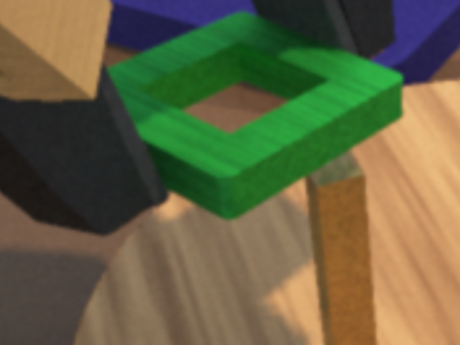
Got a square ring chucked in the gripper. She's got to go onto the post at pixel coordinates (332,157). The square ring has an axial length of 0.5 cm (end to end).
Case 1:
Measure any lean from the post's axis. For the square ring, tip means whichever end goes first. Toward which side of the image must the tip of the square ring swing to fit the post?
Right

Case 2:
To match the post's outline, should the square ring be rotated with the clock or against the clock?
with

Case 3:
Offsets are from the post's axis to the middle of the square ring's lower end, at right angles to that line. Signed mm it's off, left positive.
10.1 mm

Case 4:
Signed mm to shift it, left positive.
-10.1 mm

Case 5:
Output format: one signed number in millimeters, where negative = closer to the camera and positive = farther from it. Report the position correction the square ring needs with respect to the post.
9.1

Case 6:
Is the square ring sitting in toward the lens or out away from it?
in

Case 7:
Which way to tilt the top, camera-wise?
Toward the camera.

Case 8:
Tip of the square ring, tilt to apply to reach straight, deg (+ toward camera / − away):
-4.4°

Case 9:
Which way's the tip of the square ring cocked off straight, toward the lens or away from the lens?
Toward
